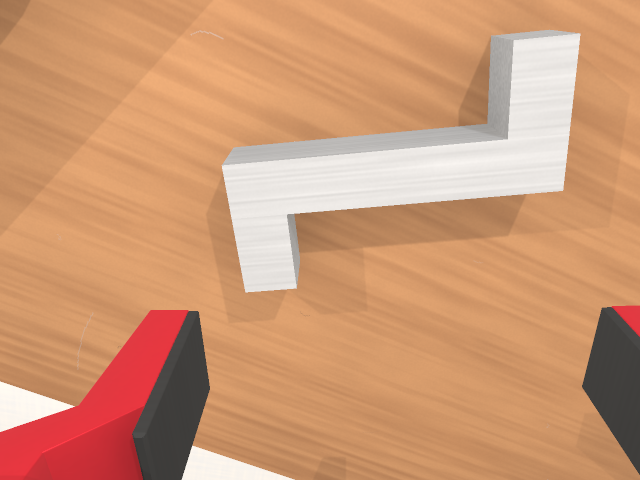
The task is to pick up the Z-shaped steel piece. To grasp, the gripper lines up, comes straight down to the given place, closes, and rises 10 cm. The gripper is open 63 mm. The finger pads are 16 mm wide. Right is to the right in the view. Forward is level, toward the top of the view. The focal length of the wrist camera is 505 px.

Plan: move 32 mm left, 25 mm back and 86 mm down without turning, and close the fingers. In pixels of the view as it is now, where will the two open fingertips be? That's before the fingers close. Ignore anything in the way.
[176, 252] and [361, 249]

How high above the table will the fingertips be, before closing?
12 mm

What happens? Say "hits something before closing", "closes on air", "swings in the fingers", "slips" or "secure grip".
secure grip
